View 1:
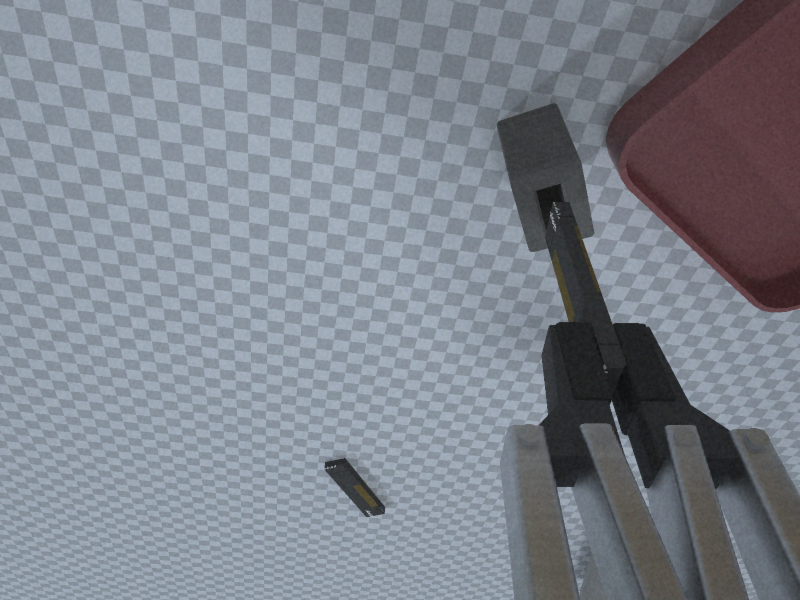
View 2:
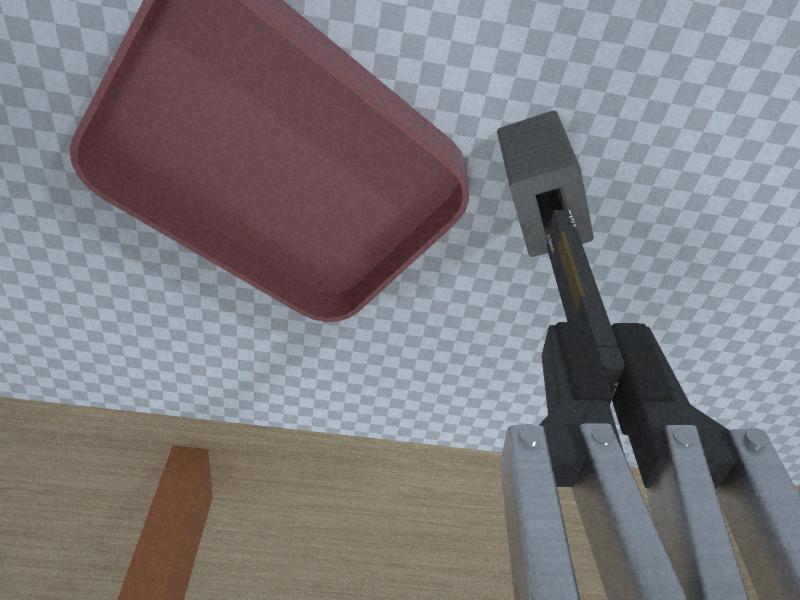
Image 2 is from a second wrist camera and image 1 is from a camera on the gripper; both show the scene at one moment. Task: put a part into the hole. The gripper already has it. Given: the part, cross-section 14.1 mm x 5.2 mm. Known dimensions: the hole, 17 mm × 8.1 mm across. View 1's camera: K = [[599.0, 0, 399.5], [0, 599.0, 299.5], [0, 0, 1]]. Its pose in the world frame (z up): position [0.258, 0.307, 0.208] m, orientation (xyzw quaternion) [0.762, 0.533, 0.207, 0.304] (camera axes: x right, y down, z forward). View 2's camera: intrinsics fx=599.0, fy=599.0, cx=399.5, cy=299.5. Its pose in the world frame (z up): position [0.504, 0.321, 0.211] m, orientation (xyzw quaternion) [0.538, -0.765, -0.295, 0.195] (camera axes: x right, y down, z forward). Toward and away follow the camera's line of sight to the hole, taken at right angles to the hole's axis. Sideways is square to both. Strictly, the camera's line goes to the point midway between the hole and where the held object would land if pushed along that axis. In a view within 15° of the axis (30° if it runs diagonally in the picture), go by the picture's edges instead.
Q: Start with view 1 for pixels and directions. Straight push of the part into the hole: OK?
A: No. Roll the part 21° anticlockwise, as seen from its rear end. Then slide it straight in.
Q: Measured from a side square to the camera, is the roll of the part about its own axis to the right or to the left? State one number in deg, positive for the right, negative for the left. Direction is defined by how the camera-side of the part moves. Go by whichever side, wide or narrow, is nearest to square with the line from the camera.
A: 24
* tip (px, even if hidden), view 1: (556, 218)
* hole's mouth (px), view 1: (553, 209)
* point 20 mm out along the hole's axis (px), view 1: (565, 246)
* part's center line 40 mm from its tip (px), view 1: (583, 304)
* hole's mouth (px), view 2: (553, 213)
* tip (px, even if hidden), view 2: (557, 227)
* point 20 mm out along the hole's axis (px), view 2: (564, 249)
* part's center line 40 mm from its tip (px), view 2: (583, 308)
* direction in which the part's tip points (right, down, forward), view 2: [0.02, -0.66, 0.75]
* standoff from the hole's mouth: 6.7 mm
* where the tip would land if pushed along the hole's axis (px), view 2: (554, 215)
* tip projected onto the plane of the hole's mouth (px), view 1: (552, 207)
